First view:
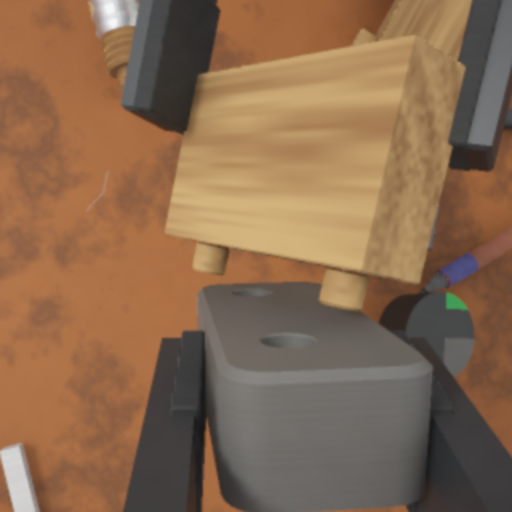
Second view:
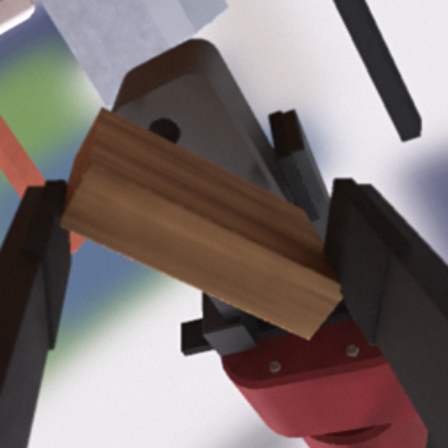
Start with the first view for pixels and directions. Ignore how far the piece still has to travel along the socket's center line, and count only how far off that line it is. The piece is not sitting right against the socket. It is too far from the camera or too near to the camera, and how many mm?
Too far from the camera, by 8.9 mm.

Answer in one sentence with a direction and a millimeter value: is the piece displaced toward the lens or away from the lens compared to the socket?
It is displaced 8.9 mm away from the lens.

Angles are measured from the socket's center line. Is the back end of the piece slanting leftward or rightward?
It slants rightward.

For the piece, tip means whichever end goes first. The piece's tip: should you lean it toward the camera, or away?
away

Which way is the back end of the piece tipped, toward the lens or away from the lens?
Away from the lens
